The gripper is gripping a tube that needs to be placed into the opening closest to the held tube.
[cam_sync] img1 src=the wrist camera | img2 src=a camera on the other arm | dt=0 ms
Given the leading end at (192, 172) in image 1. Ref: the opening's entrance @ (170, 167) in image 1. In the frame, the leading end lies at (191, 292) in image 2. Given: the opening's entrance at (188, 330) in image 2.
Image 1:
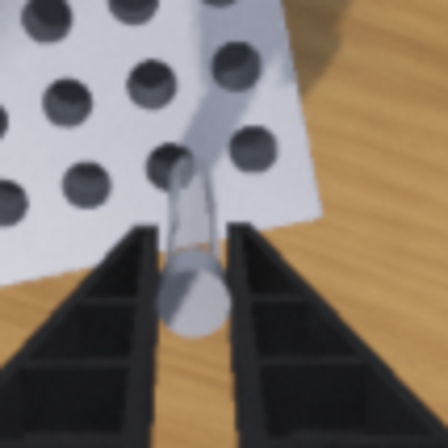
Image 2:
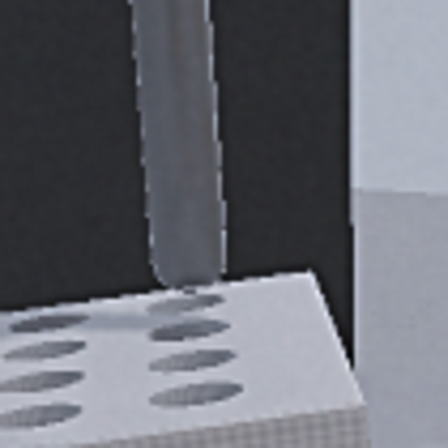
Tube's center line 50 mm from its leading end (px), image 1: (192, 271)
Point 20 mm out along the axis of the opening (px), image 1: (173, 193)
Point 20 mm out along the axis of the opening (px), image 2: (163, 150)
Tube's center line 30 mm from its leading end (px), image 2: (171, 21)
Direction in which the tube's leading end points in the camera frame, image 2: [0.07, 0.96, 0.26]
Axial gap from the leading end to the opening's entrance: 3.5 mm
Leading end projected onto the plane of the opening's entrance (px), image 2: (196, 323)
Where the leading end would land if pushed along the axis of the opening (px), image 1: (191, 168)
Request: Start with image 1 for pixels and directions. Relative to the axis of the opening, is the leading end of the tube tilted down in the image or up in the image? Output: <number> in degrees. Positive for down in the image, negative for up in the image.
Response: -4
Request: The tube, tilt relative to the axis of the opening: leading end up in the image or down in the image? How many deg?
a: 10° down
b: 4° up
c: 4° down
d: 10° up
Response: b
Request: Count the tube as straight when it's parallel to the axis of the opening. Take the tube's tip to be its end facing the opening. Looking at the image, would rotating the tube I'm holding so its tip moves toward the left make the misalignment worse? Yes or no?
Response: No
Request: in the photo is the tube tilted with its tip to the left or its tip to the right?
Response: right
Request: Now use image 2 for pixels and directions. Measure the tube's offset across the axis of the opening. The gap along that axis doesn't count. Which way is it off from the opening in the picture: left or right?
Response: Right
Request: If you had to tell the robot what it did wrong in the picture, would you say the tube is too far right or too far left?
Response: I'd say it's too far right.
